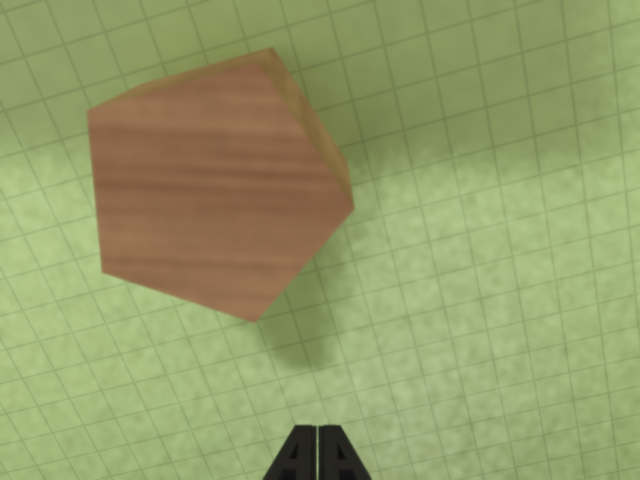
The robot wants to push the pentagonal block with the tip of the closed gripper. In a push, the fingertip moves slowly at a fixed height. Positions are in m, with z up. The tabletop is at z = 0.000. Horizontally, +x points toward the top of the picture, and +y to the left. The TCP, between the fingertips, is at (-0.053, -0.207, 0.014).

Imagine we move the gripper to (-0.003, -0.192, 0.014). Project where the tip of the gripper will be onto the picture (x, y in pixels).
(242, 224)

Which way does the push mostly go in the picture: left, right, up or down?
up

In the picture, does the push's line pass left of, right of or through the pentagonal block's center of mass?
Through it

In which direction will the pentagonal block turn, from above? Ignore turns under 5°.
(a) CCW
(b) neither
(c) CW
b

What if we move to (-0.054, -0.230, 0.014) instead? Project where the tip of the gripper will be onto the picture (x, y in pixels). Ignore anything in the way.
(419, 437)

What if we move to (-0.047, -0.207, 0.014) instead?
(317, 410)
